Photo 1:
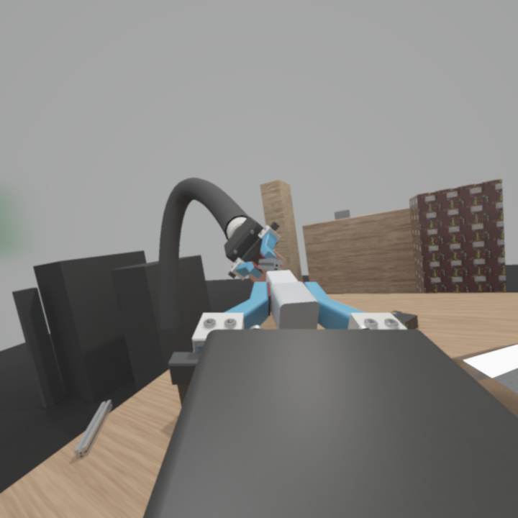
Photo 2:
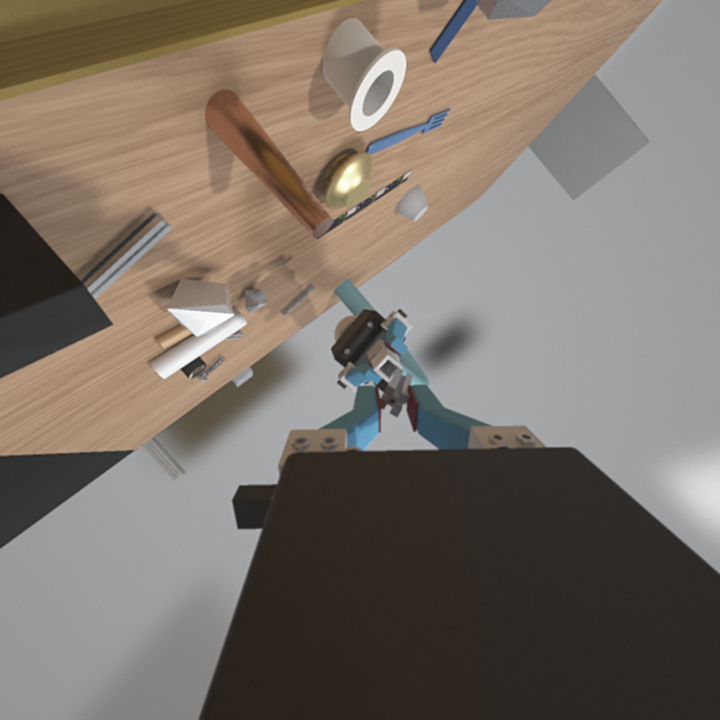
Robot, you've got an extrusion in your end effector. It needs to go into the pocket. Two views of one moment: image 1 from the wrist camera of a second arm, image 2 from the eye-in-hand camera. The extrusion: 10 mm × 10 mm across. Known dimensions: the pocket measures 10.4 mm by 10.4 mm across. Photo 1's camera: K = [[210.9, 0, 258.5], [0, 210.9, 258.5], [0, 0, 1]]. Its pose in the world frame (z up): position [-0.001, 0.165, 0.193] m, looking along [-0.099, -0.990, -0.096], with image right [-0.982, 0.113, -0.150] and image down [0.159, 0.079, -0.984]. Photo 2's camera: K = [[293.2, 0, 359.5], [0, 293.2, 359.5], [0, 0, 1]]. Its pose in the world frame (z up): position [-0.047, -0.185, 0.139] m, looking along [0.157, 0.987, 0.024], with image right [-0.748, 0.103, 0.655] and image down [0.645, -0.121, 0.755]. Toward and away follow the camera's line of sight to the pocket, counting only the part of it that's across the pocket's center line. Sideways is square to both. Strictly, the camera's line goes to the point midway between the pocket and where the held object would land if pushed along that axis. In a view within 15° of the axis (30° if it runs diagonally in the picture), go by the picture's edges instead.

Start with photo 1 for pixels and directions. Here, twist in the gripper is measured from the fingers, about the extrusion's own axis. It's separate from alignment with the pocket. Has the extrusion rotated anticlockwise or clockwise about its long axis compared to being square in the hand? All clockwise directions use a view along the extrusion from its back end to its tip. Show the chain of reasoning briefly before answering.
Across its tip, its midline runs from (275, 271) to (277, 259)
Square in the fingers, that would run from (272, 270) to (280, 260)
So it's rolled about 29° clockwise
=> clockwise

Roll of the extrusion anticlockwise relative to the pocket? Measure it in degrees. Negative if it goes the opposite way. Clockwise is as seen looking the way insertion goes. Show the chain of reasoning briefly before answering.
Across its tip, its midline runs from (275, 271) to (277, 259)
Matched to the pocket, that would run from (277, 271) to (276, 259)
So it's rolled about 14° anticlockwise
=> 14

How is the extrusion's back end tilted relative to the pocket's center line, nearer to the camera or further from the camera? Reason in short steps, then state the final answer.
Tip at (276, 265)
50 mm back along its center line: (265, 265)
If it were straight, that would be at (265, 248)
The difference has a component of 13.4 px further from the camera
At about 0.92 px/mm, that's 13.4 / 0.92 = 14.6 mm
Its back end leans asin(14.6 / 50) = 17° that way, so its tip points nearer to the camera
=> further

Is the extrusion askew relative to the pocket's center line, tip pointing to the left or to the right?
right

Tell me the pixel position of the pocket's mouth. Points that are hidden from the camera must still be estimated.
(278, 282)

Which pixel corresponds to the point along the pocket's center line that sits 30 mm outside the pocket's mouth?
(269, 266)

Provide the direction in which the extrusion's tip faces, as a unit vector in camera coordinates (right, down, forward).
[0.14, -0.02, -0.99]

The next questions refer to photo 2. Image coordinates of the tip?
(401, 378)

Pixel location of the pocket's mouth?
(388, 368)

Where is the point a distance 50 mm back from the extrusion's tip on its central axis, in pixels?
(396, 392)

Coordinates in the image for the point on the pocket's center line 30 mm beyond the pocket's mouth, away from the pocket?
(395, 384)

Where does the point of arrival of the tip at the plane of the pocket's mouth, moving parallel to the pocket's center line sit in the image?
(394, 364)

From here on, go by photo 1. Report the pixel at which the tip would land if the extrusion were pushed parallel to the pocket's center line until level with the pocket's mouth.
(286, 280)
